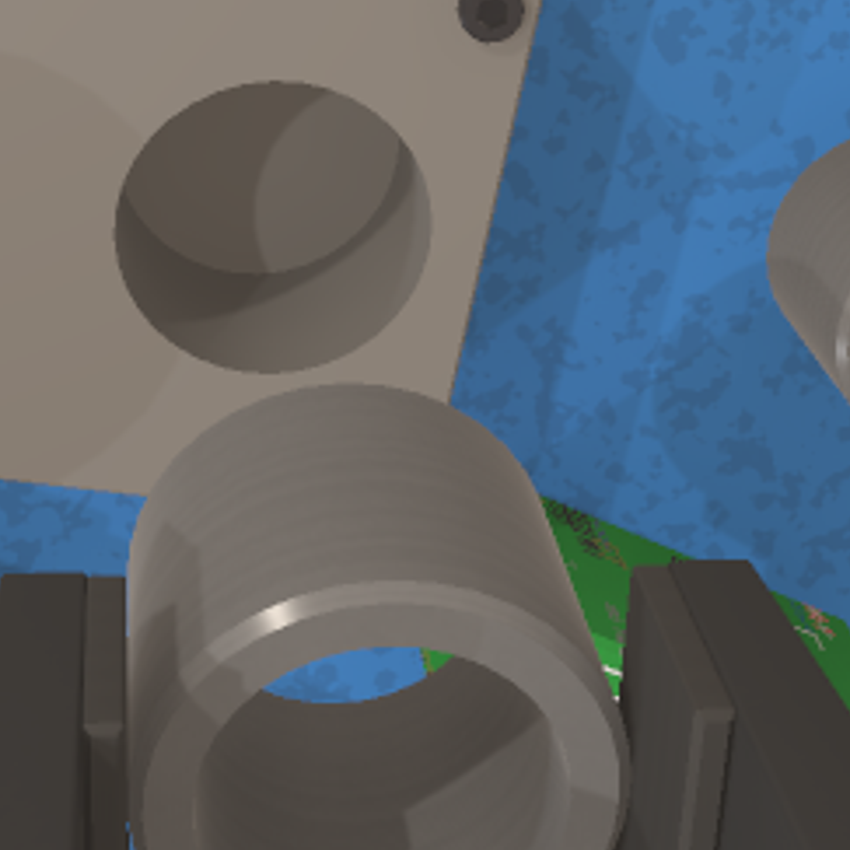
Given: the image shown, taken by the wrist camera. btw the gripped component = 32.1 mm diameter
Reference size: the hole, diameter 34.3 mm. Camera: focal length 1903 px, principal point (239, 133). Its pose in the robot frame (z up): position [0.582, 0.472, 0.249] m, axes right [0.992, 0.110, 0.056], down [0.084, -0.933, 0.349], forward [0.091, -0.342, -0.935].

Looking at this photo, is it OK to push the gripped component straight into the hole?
Yes. It's lined up and straight, so push it straight in.
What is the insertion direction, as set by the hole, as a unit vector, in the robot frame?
[0.00, 0.00, -1.00]
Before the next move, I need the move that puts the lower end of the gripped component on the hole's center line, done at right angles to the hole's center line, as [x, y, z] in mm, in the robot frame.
[-0.2, -0.2, 0.0]
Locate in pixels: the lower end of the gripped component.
(339, 571)
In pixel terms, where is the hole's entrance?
(273, 231)
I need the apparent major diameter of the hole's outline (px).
318 px
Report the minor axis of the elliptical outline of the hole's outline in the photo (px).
290 px
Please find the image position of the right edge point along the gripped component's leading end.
(548, 534)
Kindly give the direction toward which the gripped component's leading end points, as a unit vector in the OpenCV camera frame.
[-0.05, -0.35, 0.93]
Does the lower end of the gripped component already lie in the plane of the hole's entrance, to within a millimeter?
No
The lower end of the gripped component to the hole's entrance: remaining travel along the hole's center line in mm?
65.0 mm
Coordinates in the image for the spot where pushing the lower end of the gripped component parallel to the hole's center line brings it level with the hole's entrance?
(276, 230)
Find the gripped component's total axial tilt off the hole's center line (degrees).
0°
